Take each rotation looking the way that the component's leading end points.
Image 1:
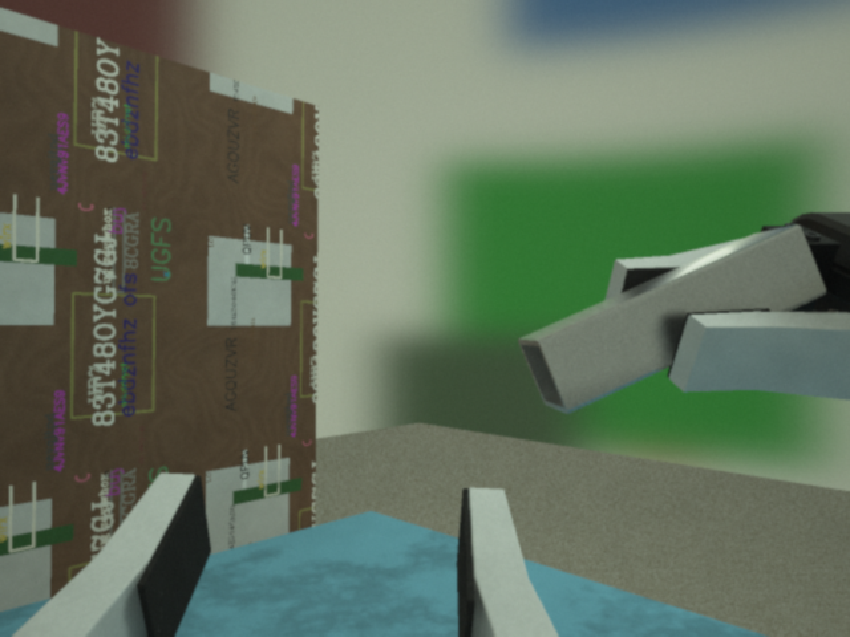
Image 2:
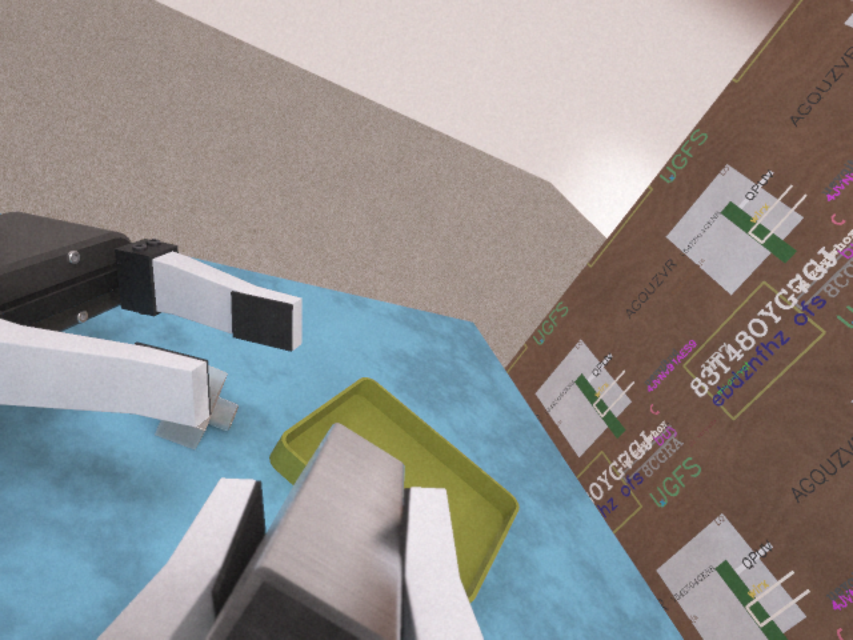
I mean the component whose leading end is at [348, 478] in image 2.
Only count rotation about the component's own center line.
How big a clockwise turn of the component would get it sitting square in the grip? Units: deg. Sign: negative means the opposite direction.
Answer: -30
